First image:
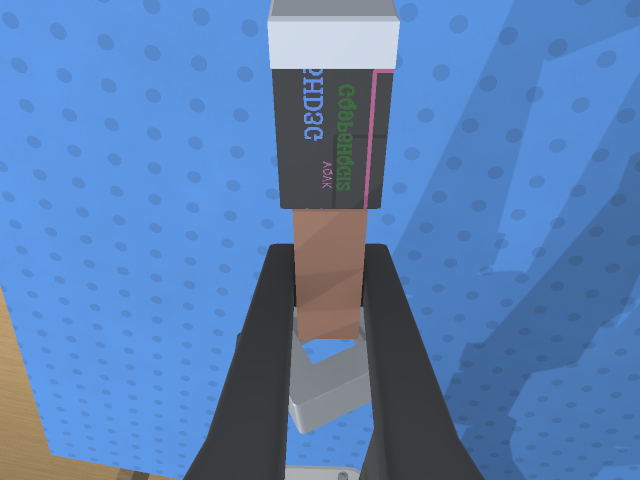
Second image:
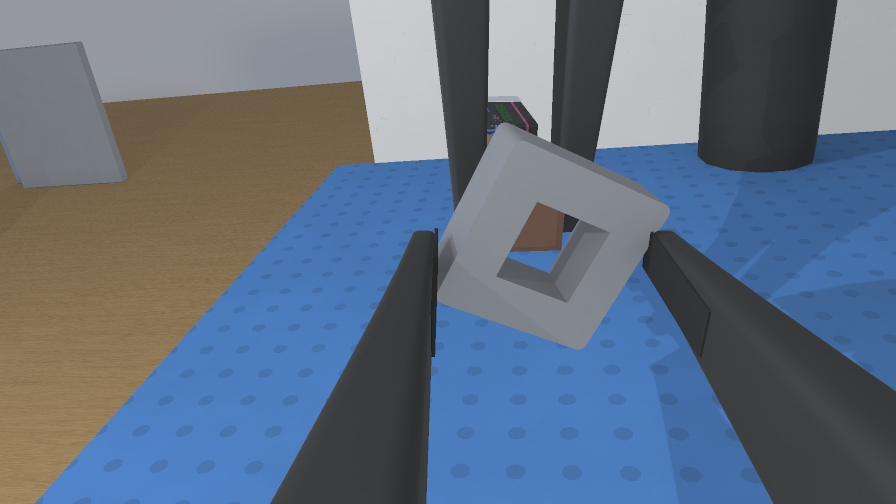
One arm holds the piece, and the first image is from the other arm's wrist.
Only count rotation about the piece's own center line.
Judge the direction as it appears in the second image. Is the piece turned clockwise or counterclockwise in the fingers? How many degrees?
26 degrees clockwise
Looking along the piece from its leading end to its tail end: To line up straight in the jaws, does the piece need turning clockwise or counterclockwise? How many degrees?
26 degrees clockwise
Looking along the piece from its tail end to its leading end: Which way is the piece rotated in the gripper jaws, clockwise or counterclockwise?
clockwise
